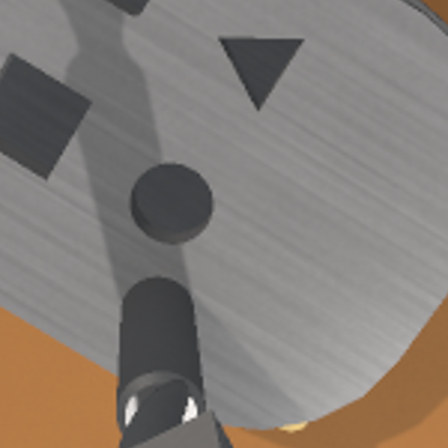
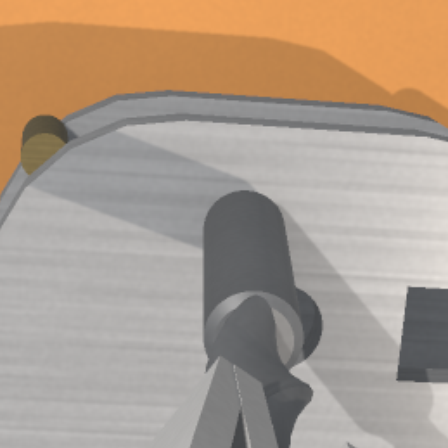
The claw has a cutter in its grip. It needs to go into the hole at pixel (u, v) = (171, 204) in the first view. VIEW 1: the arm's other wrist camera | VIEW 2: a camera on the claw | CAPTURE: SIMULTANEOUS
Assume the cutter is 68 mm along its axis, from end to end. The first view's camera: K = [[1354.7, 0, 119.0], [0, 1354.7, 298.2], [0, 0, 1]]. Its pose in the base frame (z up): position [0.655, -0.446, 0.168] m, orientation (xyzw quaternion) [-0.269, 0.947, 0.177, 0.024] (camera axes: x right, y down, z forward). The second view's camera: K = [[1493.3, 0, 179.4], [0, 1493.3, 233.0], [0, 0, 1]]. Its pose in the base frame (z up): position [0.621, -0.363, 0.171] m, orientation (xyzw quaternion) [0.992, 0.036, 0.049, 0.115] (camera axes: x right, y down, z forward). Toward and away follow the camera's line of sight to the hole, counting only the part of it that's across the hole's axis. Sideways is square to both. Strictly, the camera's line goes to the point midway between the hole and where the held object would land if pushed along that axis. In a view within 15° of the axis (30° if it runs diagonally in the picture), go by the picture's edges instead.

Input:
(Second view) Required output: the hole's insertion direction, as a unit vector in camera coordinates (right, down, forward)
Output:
[-0.09, -0.23, 0.97]
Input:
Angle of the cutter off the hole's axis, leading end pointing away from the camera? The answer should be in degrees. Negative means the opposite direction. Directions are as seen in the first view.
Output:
4
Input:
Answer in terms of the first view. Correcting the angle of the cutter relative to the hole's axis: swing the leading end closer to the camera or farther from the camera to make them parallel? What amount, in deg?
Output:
4° closer
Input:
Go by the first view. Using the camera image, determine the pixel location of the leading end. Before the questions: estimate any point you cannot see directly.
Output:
(157, 309)
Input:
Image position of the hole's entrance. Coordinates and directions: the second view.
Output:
(278, 327)
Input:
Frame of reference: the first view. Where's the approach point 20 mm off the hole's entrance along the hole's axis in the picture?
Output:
(149, 258)
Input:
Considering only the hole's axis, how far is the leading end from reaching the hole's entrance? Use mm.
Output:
1.6 mm
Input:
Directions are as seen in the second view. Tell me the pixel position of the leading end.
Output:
(244, 227)
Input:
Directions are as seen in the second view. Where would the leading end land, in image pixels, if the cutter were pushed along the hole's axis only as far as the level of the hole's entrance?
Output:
(241, 223)
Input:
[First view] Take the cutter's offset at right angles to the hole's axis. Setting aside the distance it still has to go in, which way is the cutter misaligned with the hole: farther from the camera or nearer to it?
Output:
Farther
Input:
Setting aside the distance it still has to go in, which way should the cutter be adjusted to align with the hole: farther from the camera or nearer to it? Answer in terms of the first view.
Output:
Nearer
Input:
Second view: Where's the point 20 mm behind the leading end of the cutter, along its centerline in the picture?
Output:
(249, 296)
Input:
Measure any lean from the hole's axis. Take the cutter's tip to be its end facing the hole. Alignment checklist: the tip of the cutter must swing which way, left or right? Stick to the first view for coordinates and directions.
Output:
right
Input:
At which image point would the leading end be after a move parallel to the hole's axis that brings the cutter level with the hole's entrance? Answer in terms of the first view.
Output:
(159, 304)
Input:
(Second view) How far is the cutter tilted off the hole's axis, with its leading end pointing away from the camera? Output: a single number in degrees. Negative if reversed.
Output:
-1
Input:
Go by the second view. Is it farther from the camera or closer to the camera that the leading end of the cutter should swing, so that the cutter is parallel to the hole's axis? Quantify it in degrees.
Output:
1° farther
